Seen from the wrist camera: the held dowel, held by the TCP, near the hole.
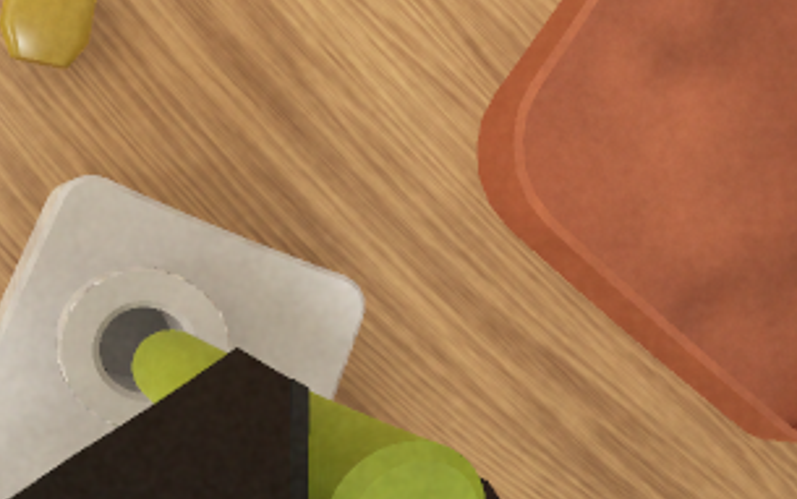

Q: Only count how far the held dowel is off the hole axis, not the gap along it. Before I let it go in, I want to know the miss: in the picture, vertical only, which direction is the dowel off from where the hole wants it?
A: Down
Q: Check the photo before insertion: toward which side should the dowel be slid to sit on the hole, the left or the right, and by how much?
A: The left, 2.2 mm
